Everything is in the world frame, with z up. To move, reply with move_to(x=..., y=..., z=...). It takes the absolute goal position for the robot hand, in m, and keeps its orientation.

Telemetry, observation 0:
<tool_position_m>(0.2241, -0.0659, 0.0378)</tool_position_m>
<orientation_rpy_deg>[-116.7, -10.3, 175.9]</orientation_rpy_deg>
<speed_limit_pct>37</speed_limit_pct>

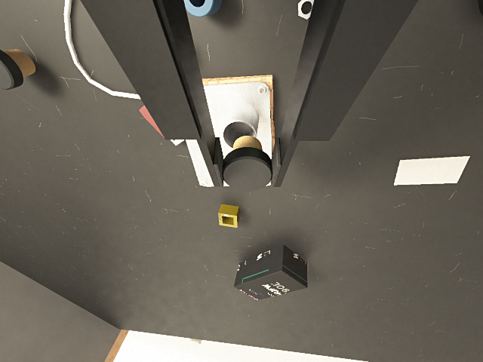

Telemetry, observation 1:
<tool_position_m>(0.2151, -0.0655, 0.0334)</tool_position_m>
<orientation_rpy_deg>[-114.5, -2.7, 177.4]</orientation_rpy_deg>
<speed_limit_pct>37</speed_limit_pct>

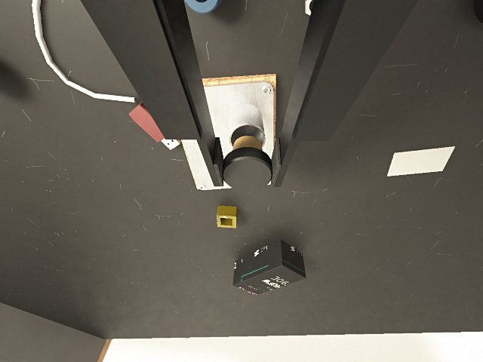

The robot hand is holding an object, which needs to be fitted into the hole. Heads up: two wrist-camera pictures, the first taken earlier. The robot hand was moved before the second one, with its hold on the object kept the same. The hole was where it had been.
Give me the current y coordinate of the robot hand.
-0.0655
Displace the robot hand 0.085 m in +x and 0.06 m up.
move_to(x=0.3001, y=-0.0655, z=0.0934)
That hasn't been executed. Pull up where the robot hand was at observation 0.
(0.2241, -0.0659, 0.0378)
